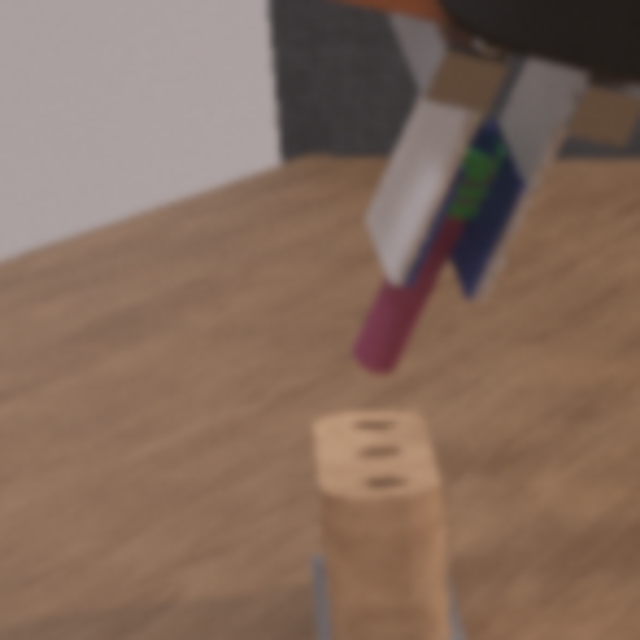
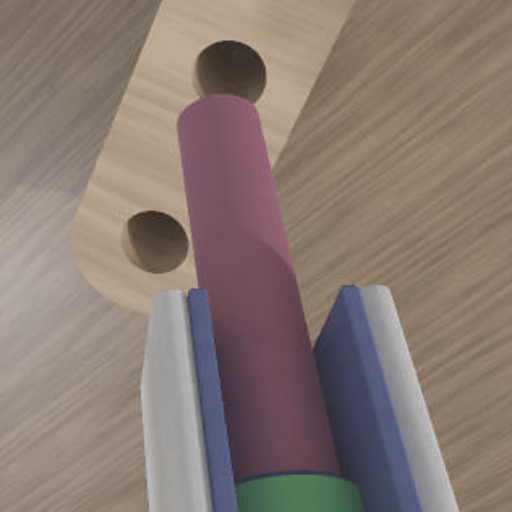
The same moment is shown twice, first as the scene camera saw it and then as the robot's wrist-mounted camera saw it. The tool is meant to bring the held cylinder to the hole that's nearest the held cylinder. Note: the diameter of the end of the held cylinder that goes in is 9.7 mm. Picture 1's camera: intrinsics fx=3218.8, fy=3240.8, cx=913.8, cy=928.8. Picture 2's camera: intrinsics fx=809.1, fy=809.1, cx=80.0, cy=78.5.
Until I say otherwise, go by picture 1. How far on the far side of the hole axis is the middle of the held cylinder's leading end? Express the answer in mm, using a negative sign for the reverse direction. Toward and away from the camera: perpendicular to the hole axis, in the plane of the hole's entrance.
0

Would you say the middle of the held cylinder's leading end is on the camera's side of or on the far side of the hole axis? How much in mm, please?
0 mm

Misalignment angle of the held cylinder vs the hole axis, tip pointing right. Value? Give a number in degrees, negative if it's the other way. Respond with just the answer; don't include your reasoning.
-24

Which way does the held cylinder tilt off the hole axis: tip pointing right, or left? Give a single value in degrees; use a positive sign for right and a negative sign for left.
-24

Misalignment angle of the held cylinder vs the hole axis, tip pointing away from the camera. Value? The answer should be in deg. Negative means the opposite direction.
26

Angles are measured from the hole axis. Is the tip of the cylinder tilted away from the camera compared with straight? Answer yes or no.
yes

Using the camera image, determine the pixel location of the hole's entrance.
(378, 452)

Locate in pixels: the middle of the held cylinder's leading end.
(371, 363)

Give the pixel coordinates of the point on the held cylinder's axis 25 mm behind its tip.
(416, 267)

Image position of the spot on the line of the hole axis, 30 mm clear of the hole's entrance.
(367, 306)

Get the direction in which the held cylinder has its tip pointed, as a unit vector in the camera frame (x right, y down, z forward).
[-0.46, 0.66, 0.59]

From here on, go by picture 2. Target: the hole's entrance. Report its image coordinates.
(228, 76)

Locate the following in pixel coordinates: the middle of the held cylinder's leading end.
(216, 113)

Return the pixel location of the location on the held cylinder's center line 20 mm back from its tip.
(242, 260)

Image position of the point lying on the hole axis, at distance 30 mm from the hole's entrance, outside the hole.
(204, 147)

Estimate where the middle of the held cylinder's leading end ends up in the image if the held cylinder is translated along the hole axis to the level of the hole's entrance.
(229, 74)

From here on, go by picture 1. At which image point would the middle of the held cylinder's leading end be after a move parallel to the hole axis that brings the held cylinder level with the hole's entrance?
(378, 452)

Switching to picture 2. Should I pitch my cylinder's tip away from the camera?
Yes.
